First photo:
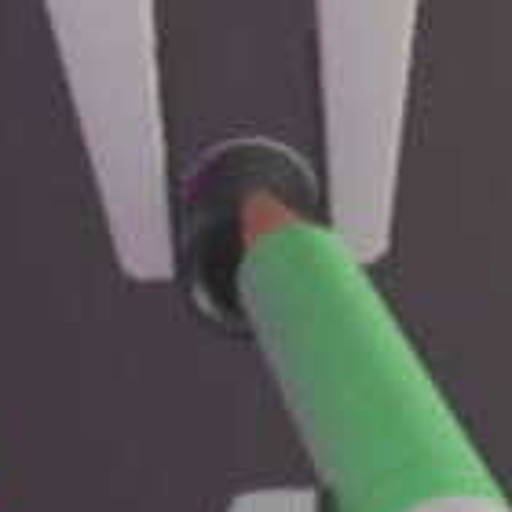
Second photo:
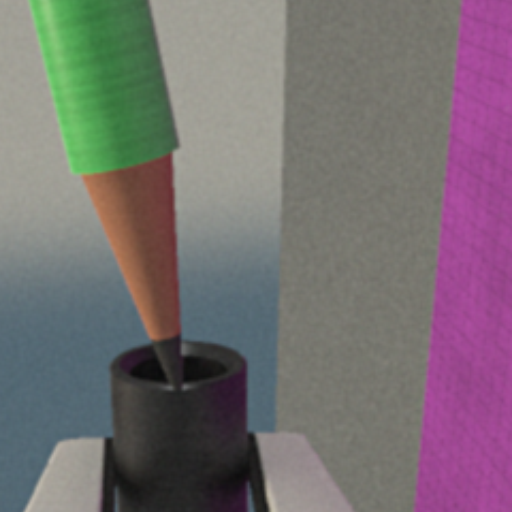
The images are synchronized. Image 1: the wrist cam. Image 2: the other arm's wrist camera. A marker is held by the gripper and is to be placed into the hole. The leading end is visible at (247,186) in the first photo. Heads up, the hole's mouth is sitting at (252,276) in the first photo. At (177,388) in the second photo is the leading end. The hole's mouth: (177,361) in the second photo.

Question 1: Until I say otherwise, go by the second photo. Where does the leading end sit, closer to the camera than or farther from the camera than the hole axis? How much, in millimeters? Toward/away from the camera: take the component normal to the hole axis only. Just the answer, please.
Closer, 14.8 mm
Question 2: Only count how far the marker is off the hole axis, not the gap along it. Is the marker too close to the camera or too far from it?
Too close
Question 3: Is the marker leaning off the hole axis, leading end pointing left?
No
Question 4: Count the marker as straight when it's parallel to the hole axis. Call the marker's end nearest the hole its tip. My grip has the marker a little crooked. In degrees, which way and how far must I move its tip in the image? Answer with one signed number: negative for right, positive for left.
10°
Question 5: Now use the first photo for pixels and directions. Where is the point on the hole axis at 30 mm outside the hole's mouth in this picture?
(254,371)
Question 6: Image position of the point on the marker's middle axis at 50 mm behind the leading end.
(324,331)
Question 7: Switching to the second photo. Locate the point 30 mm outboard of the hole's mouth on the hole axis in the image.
(171,173)
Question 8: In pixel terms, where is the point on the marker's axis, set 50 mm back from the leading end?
(98,40)
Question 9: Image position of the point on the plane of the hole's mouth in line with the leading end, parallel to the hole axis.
(178,396)
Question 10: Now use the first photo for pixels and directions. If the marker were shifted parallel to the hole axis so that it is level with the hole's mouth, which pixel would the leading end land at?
(247,183)
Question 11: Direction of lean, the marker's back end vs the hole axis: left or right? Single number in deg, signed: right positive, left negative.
10
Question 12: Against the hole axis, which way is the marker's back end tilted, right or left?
Right
